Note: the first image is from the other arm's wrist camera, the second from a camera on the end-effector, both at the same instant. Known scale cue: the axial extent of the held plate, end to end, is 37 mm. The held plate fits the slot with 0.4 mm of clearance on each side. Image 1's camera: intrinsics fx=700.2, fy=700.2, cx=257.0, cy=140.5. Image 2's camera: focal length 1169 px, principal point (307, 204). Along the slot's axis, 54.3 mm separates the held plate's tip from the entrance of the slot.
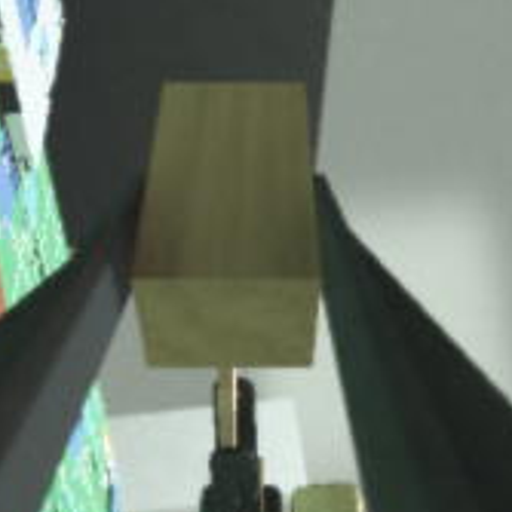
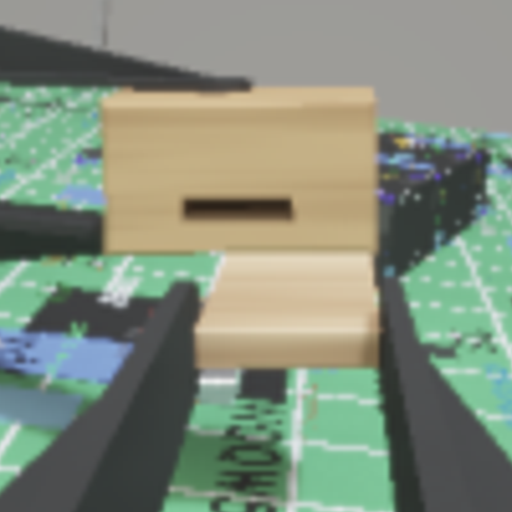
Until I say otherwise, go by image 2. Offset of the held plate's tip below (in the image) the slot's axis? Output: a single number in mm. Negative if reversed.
-2.4
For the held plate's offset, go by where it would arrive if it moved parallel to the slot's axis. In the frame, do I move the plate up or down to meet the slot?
down
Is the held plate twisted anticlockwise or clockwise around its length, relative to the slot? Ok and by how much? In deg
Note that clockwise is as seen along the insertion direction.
0°
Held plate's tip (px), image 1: (226, 355)
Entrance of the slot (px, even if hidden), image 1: (204, 261)
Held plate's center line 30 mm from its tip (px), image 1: (228, 412)
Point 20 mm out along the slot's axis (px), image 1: (209, 319)
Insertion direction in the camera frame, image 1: [0.00, -0.76, -0.65]
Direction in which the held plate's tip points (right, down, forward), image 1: [0.00, -0.76, -0.65]
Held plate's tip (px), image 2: (298, 267)
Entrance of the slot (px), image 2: (237, 210)
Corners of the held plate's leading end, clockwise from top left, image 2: (226, 252), (370, 252), (370, 281), (227, 282)
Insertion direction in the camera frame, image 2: [0.02, -0.18, 0.98]
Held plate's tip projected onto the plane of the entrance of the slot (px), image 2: (306, 197)
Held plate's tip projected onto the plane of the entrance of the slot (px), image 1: (218, 214)
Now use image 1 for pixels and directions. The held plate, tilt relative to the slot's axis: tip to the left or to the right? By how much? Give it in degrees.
0°
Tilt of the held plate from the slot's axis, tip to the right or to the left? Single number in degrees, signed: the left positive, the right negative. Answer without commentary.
0
